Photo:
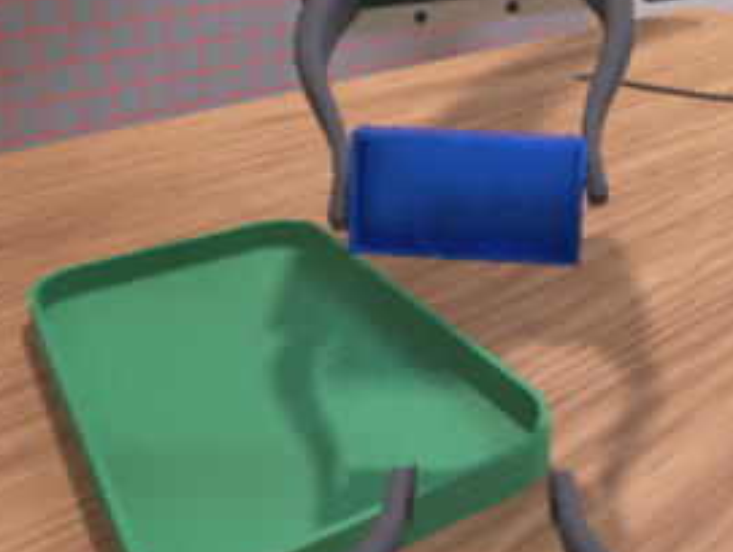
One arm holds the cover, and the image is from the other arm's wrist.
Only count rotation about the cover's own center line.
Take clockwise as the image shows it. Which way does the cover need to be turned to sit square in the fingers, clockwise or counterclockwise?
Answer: Counterclockwise
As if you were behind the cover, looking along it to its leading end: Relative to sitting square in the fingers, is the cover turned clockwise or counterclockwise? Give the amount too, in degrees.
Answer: 8.5° counterclockwise
